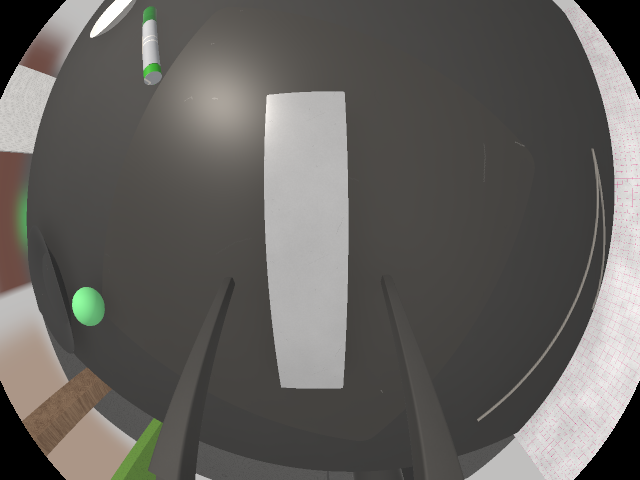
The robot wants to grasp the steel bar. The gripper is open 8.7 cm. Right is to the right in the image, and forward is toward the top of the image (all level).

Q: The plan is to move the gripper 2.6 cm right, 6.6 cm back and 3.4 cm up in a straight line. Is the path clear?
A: Yes.
